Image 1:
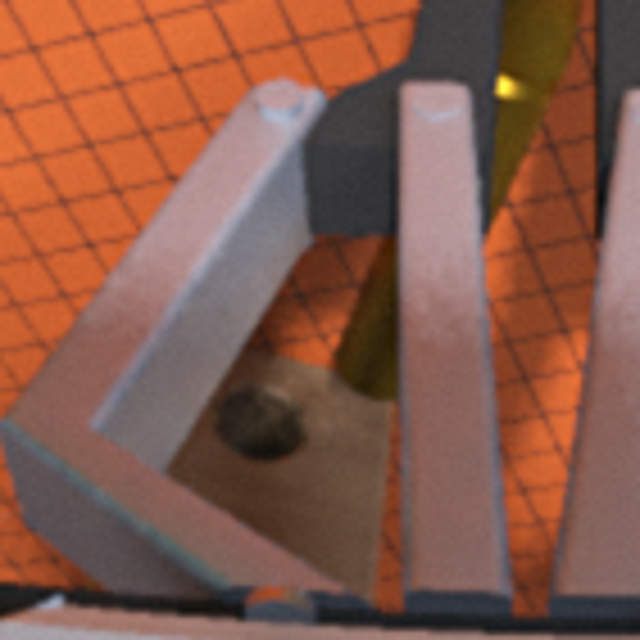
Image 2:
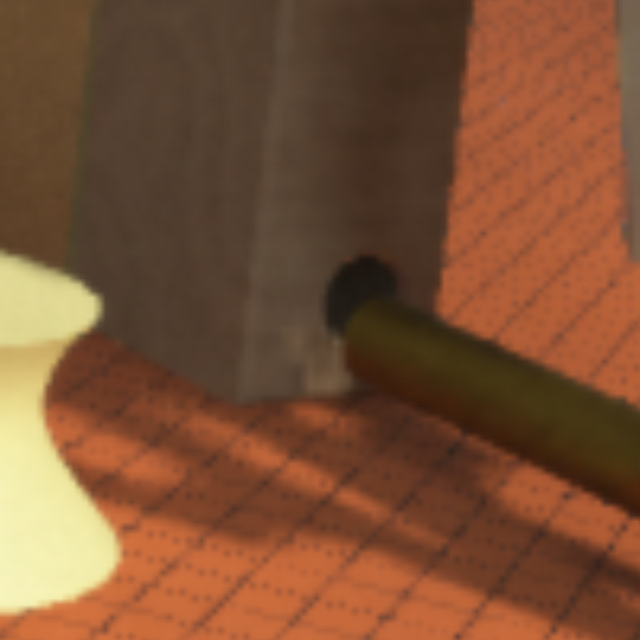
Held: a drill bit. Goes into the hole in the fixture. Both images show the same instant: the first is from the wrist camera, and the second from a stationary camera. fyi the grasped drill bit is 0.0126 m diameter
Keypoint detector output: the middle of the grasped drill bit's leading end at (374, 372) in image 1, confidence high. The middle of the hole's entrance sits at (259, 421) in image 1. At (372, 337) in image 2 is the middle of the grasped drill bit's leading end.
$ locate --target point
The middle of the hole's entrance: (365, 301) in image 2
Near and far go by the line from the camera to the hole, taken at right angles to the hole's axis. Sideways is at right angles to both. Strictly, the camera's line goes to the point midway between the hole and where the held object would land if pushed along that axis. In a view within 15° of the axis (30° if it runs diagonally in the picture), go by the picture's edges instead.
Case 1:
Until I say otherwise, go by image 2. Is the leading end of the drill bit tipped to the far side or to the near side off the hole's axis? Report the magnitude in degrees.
0 degrees

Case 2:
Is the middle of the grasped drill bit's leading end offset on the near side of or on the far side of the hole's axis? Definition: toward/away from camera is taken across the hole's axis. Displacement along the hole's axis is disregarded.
near side

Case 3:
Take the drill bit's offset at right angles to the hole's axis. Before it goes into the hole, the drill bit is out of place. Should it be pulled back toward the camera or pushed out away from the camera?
Pushed out
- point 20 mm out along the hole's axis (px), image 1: (292, 335)
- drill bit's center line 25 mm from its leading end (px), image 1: (427, 253)
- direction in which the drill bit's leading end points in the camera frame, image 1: [-0.32, 0.78, 0.53]
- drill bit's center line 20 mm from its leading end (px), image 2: (467, 381)
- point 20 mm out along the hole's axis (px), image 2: (455, 342)
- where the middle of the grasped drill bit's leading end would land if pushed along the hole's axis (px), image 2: (296, 301)
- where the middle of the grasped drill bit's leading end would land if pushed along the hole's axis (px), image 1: (342, 446)
